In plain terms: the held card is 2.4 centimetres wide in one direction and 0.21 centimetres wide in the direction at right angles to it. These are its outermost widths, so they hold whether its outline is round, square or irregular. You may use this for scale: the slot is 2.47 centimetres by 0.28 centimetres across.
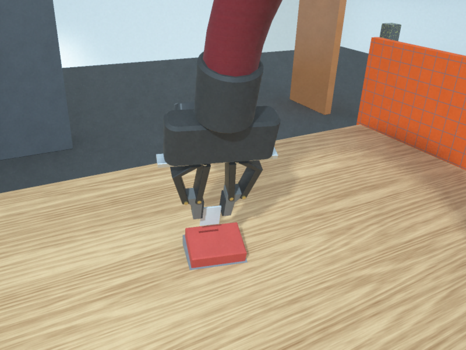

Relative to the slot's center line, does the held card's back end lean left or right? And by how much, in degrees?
0°

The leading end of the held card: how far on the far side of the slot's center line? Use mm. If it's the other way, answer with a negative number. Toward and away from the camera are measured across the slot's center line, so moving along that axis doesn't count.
0.0

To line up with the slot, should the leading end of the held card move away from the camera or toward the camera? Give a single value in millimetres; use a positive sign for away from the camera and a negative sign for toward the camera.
0.0

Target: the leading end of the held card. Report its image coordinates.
(209, 224)

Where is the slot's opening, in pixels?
(208, 230)

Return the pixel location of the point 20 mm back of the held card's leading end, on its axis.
(210, 213)

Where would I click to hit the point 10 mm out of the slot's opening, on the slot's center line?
(209, 225)

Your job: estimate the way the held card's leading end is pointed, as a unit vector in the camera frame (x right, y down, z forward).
[-0.11, 0.72, 0.68]

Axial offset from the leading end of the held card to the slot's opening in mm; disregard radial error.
12.7 mm

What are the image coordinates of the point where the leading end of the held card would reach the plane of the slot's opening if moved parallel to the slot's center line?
(208, 230)

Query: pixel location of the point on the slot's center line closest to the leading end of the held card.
(209, 224)

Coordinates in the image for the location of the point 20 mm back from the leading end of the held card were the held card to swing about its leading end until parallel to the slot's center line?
(210, 213)
